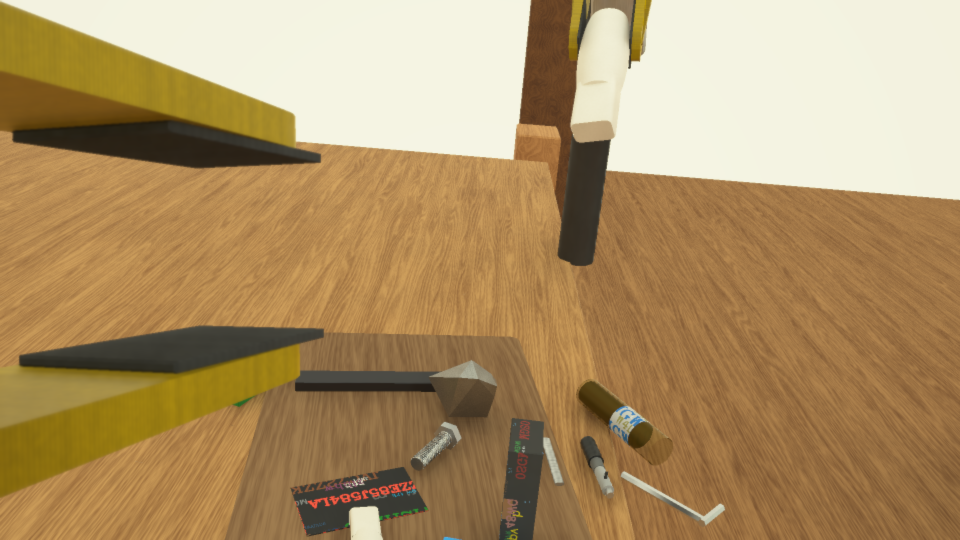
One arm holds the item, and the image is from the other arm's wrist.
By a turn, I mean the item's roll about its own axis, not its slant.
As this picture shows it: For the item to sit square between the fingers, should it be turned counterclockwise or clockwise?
Clockwise
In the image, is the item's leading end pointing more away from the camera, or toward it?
Toward
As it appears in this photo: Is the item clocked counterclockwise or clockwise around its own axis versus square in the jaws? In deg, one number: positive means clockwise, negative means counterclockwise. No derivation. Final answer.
-12
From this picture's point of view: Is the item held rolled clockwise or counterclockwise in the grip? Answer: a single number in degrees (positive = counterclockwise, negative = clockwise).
12
